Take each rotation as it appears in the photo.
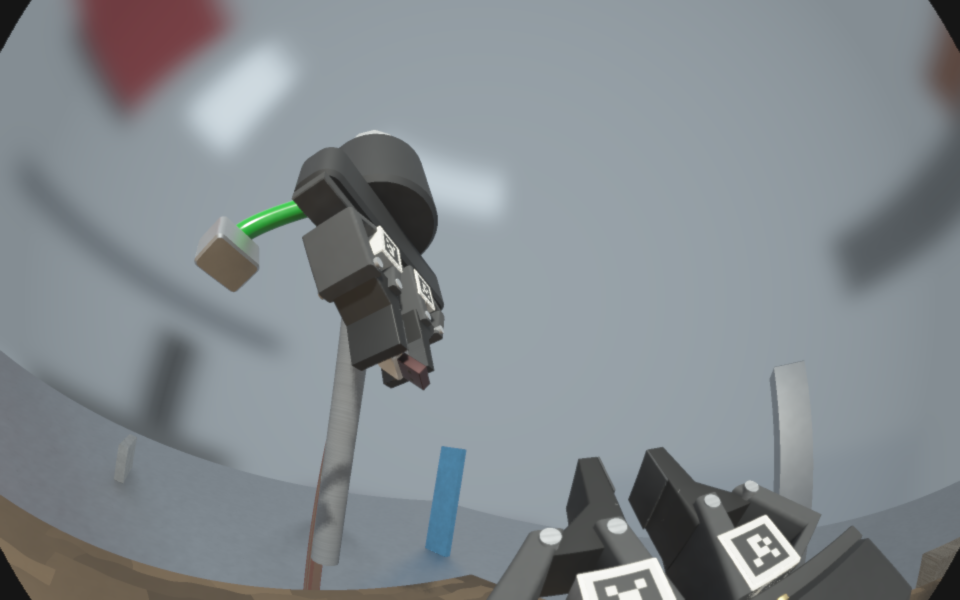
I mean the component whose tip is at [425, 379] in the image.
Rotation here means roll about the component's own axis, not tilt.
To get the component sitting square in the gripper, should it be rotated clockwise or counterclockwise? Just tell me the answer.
Counterclockwise

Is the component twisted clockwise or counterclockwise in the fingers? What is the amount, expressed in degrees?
Clockwise, 22 deg
